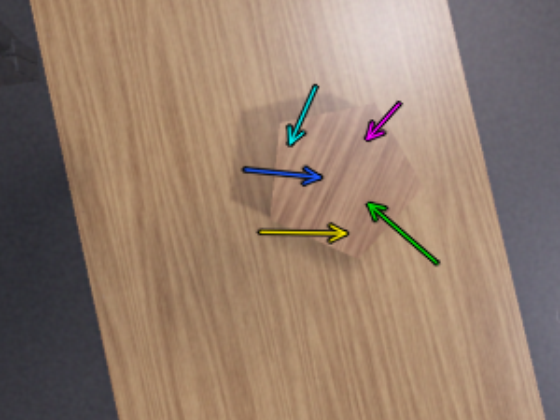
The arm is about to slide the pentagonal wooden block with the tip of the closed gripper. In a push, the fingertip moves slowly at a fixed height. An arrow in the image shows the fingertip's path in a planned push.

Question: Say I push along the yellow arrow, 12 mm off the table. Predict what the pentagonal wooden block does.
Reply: It slides, and turns counterclockwise by about 35° (seen from above).
